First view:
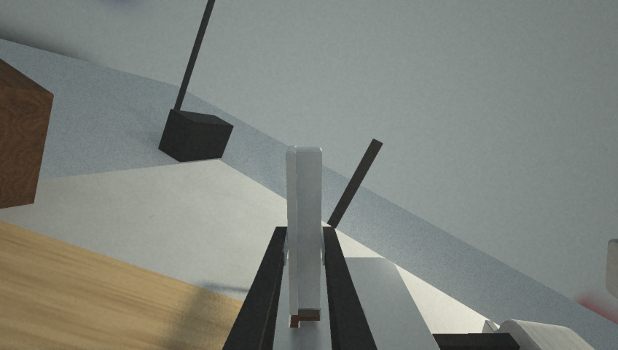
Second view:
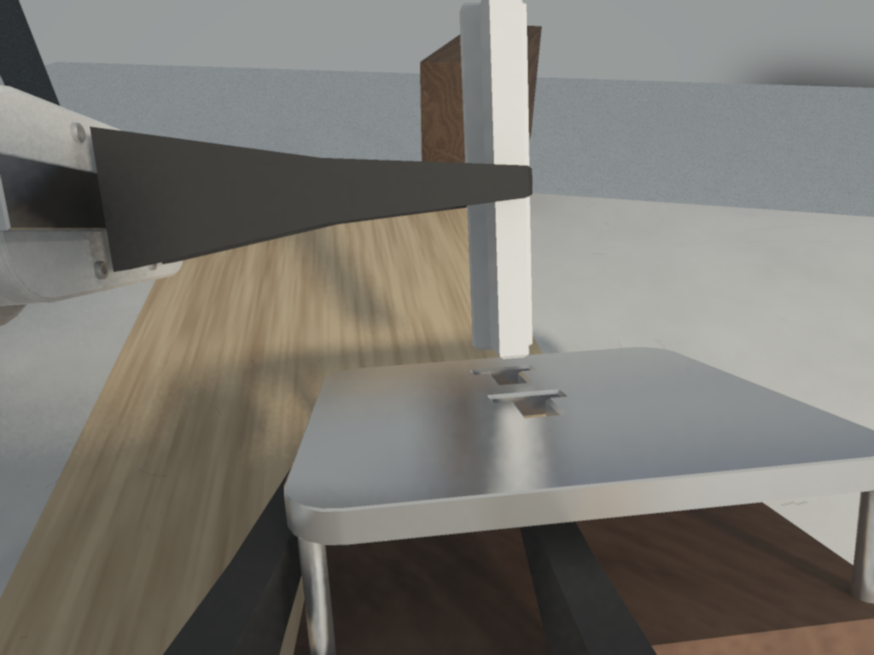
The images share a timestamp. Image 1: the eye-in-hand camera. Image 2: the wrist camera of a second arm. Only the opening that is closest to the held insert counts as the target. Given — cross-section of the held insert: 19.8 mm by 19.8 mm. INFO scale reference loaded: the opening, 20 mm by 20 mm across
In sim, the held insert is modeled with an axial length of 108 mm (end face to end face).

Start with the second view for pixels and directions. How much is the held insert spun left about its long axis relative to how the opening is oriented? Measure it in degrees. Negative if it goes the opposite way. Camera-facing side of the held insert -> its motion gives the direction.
0

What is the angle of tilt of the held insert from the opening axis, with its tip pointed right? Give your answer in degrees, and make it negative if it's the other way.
0

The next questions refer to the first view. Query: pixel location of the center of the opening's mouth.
[305, 314]

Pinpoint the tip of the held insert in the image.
[305, 304]

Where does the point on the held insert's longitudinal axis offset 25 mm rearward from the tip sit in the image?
[305, 273]

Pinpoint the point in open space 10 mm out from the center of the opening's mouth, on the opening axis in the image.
[305, 302]

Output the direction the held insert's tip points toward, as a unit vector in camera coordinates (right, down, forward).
[0.00, 0.96, 0.27]

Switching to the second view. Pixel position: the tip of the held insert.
[507, 352]

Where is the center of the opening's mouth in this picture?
[507, 375]

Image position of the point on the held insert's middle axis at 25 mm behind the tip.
[505, 277]

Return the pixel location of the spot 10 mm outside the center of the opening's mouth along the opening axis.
[506, 345]

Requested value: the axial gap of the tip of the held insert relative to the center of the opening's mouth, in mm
8

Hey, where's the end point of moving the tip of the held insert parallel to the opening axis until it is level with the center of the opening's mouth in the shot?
[507, 375]

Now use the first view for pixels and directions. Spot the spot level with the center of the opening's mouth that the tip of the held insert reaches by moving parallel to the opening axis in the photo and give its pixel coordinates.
[305, 314]

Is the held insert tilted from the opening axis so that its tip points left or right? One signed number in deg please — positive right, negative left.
0
